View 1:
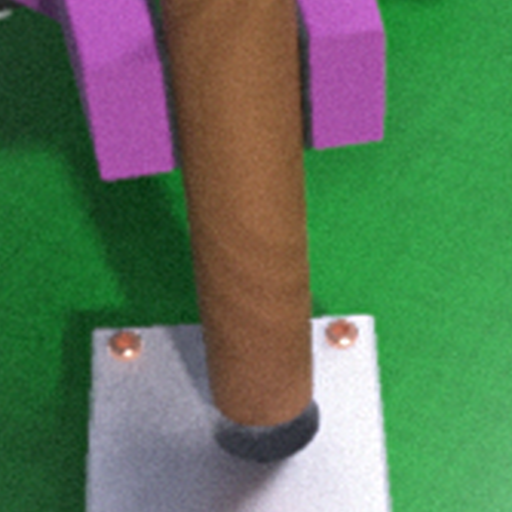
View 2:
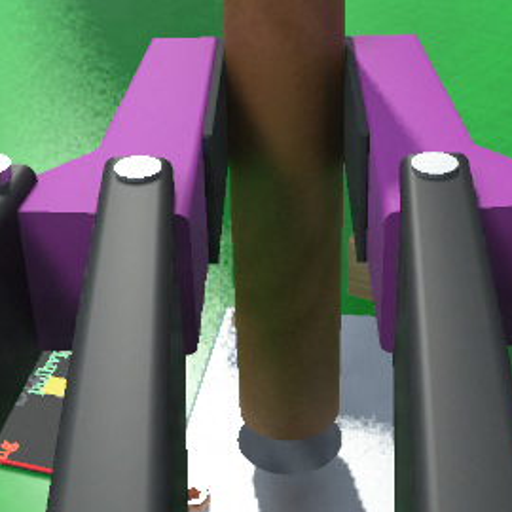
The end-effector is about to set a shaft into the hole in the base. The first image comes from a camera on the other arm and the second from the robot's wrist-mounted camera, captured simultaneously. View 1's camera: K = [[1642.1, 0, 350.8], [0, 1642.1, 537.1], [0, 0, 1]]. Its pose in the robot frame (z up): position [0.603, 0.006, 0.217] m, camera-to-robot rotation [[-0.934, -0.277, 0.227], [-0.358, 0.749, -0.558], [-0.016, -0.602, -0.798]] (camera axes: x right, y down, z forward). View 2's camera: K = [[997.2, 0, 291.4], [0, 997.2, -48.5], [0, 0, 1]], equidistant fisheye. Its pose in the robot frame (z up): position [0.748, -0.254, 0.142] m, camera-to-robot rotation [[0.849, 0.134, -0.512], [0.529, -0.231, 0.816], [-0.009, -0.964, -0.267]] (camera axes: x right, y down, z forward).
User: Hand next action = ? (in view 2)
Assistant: It's lined up and straight, so push it straight in.
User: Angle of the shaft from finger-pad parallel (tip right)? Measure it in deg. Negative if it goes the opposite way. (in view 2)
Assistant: 0
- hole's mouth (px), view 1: x=264, y=419
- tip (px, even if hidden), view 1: x=262, y=391
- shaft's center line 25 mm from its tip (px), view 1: x=252, y=273
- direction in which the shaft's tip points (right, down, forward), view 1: [0.02, 0.60, 0.80]
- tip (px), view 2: x=289, y=412
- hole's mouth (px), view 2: x=289, y=438
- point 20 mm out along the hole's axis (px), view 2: x=288, y=348
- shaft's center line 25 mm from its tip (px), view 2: x=287, y=291
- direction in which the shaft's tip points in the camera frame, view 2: [0.01, 0.96, 0.27]
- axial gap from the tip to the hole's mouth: 6.3 mm
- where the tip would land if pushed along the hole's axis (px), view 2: x=289, y=439
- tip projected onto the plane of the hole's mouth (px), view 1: x=264, y=418
